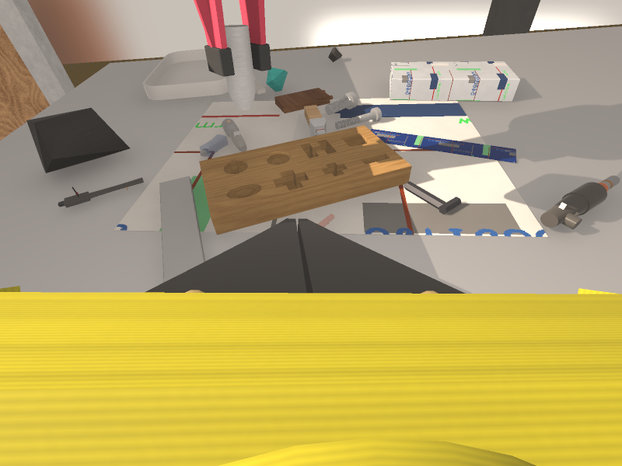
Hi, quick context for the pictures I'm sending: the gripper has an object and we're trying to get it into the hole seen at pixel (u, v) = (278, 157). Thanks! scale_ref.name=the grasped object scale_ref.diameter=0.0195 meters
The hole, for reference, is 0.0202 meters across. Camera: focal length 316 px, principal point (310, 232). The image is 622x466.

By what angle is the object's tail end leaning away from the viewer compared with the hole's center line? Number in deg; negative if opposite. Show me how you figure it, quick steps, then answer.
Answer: If it were straight, the object would be seen about 69° from end-on
It's seen about 75° from end-on
Its tail end leans 75 - 69 = 6° away from the viewer, so its tip points toward the viewer
So: 6
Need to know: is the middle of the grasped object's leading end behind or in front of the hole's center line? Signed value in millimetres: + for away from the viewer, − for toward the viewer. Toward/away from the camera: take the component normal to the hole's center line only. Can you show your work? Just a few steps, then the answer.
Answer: Tip at (244, 108), hole at (278, 157)
Gap along the axis ≈ 51.2 mm
Pushed straight in, it lands at (256, 167)
Its miss has a component of 6.5 px toward the viewer
Scale that way ≈ 0.58 px/mm
Offset = 6.5 / 0.58 = 11.2 mm
So: -11.2
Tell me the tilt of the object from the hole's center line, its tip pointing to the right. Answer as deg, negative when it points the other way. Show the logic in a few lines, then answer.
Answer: Tip at (244, 108)
50 mm back along its center line: (233, 29)
If it were straight, that would be at (229, 30)
The difference has a component of 4.3 px to the right
At about 1.56 px/mm, that's 4.3 / 1.56 = 2.8 mm
Its tail end leans asin(2.8 / 50) = 3° that way, so its tip points to the left
So: -3
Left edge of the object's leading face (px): (237, 108)
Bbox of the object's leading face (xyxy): [237, 106, 252, 110]
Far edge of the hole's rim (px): (276, 152)
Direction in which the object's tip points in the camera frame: [0.01, 0.80, 0.61]
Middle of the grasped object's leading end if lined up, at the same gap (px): (270, 99)
